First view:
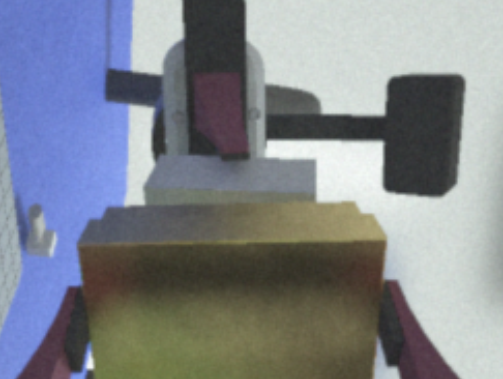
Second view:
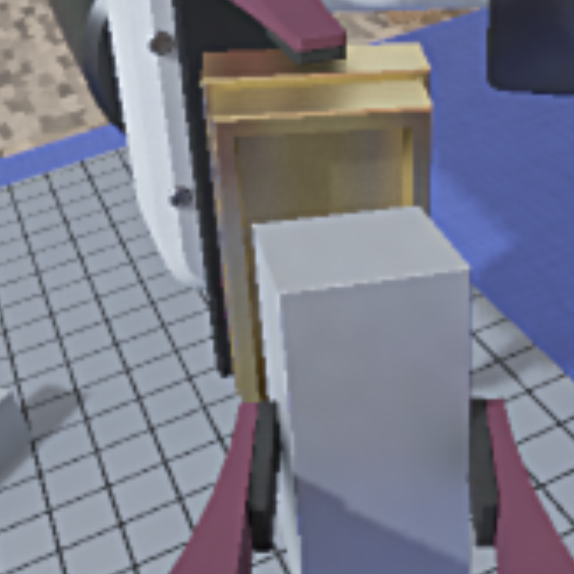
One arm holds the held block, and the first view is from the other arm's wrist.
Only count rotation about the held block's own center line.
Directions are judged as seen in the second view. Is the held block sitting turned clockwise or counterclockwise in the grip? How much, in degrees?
Counterclockwise, 2°
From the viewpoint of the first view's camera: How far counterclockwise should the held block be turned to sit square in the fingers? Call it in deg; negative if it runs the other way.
2
